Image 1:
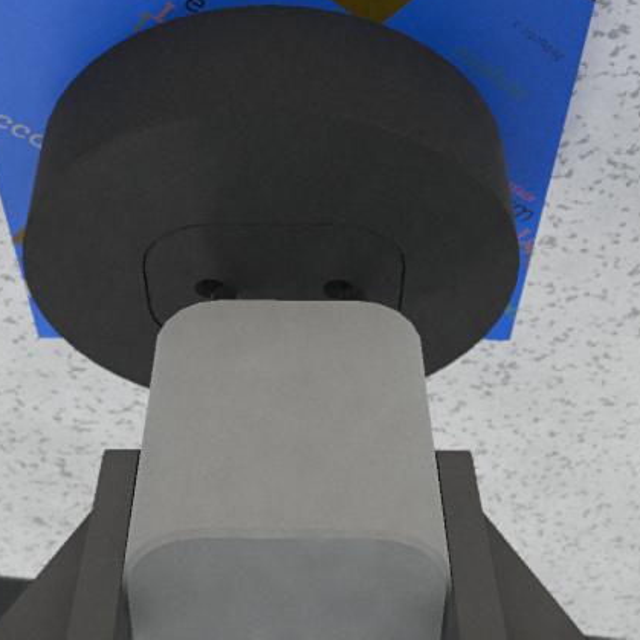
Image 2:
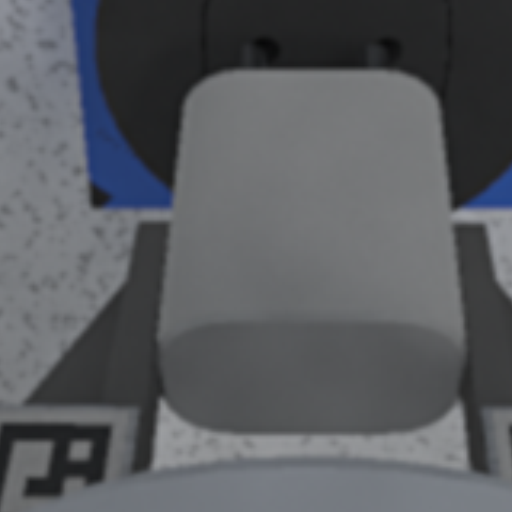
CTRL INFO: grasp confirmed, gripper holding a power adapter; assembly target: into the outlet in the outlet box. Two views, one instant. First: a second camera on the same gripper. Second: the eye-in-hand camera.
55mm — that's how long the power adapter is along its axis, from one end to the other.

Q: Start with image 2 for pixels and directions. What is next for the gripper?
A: Swing the power adapter's rear end 15° closer to the camera, pivoting on its tip. Move the power adapter 2.2 mm right. Then guide it straight in.
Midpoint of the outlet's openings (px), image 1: (274, 289)
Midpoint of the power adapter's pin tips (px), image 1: (289, 296)
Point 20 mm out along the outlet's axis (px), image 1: (272, 406)
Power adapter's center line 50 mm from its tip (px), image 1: (287, 575)
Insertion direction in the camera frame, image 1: [0.00, -0.75, 0.67]
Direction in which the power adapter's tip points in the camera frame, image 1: [0.00, -0.55, 0.83]
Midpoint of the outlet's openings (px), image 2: (326, 50)
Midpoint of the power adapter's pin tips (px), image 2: (311, 52)
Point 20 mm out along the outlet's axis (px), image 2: (327, 121)
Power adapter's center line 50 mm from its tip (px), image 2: (311, 343)
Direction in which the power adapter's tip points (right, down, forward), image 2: [0.00, -0.64, 0.77]
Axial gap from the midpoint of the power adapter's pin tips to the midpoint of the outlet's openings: 1.1 mm
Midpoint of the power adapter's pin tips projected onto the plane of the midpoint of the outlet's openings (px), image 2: (311, 48)
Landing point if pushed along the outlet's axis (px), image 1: (289, 290)
